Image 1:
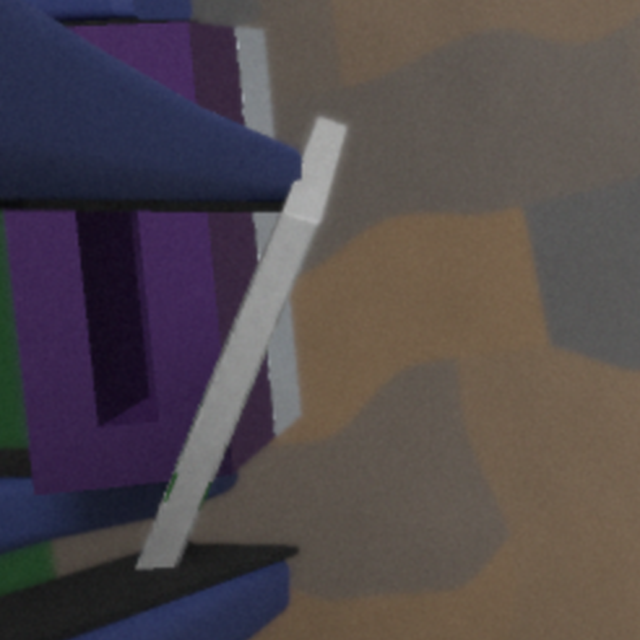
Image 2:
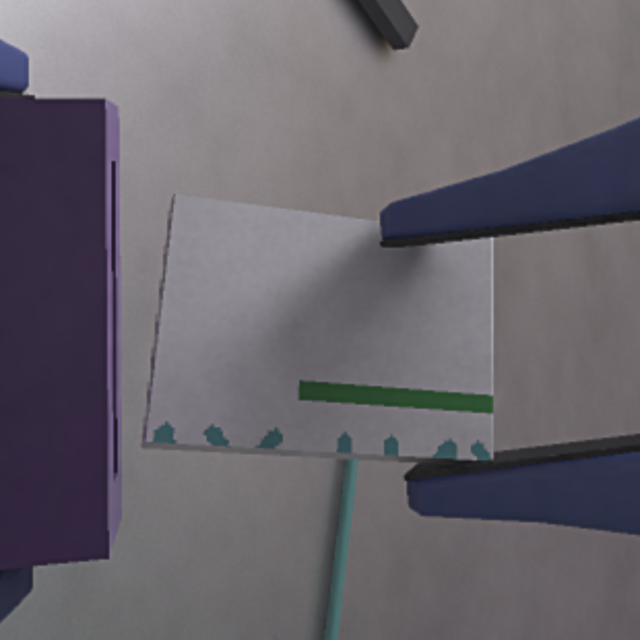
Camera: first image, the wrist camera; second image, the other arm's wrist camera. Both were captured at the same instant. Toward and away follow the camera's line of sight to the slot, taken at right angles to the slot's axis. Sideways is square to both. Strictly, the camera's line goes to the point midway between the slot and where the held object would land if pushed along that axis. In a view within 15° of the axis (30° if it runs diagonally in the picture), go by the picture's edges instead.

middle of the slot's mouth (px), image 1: (111, 258)
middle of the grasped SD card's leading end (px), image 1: (274, 262)
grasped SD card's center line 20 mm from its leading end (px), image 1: (247, 338)
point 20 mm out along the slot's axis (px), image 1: (9, 291)
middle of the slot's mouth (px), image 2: (114, 319)
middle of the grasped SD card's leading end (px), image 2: (157, 316)
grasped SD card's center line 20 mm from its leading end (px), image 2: (374, 336)
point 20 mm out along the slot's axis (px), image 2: (364, 308)
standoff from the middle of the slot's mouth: 2.7 mm
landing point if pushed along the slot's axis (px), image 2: (124, 317)
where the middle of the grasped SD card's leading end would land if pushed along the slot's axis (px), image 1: (282, 258)
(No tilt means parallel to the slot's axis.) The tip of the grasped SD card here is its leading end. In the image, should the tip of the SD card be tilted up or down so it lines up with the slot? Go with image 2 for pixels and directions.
down
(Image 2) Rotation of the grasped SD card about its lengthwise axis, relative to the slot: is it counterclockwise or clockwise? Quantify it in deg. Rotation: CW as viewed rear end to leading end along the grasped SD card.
clockwise, 26°
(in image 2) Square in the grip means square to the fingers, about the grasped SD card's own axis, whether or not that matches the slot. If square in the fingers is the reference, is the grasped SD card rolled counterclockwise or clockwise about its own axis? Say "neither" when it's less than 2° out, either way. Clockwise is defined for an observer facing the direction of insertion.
clockwise
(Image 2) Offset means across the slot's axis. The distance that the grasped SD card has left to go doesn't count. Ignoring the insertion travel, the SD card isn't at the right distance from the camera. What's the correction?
Bring it closer to the camera.
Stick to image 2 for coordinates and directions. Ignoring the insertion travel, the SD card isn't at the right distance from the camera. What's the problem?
It's too far from the camera.
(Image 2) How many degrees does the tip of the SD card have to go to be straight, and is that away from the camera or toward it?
8°, away from the camera
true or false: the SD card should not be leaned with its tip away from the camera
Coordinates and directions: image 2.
false
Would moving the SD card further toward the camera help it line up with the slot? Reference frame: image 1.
No
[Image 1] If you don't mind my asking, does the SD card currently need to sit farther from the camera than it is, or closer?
farther
